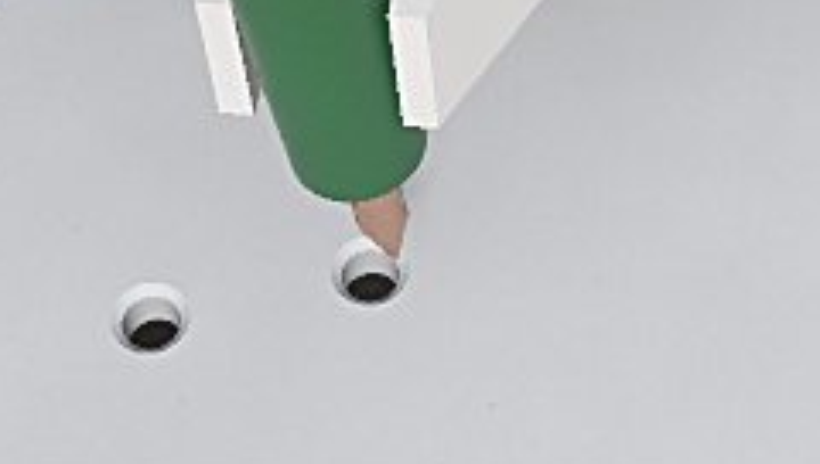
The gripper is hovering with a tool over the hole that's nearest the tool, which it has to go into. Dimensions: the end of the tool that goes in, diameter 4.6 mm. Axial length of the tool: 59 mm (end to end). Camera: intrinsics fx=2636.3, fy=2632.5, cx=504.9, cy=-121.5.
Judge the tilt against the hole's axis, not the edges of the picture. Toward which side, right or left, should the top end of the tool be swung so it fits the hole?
right

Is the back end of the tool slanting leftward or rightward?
It slants leftward.

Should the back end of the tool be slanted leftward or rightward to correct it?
It should be slanted rightward.

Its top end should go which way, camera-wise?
Toward the camera.

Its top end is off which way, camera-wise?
Away from the camera.

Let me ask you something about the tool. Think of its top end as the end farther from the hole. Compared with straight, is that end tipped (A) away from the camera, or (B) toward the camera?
A

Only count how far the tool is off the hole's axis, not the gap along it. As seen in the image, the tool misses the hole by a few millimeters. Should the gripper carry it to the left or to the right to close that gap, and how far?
To the left, 2.4 mm

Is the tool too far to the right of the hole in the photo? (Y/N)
Y

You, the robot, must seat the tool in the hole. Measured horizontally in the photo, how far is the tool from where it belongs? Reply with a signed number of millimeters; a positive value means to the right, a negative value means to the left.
+2.4 mm

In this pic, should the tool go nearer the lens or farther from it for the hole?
Farther
